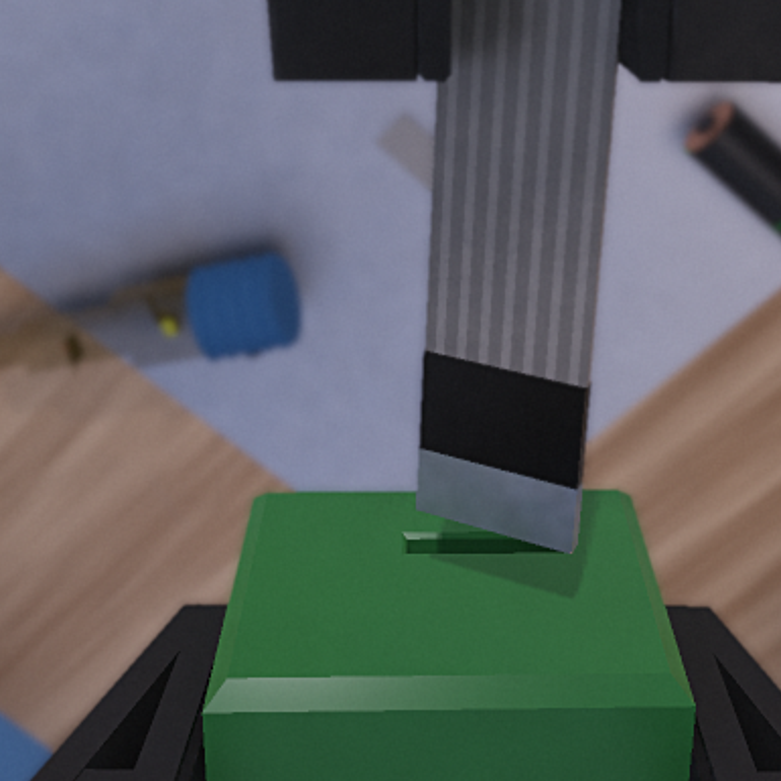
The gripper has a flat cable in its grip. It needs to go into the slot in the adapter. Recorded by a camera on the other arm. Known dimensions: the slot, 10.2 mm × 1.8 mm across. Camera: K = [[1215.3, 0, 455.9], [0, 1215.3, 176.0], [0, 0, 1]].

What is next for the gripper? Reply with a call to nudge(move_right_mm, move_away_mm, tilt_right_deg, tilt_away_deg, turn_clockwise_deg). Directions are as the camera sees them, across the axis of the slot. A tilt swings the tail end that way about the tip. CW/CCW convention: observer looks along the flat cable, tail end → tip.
nudge(-0.5, 7.3, -2, -1, -25)
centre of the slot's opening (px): (486, 542)
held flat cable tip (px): (495, 526)
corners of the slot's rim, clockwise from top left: (407, 535), (564, 533), (567, 550), (406, 551)
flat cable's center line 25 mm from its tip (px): (523, 98)
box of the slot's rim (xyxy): [406, 533, 567, 551]
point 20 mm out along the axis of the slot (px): (492, 250)
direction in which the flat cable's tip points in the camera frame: [-0.05, 0.96, 0.28]
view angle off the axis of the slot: 56°
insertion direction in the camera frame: [-0.01, 0.95, 0.30]
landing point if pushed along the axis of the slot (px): (493, 615)
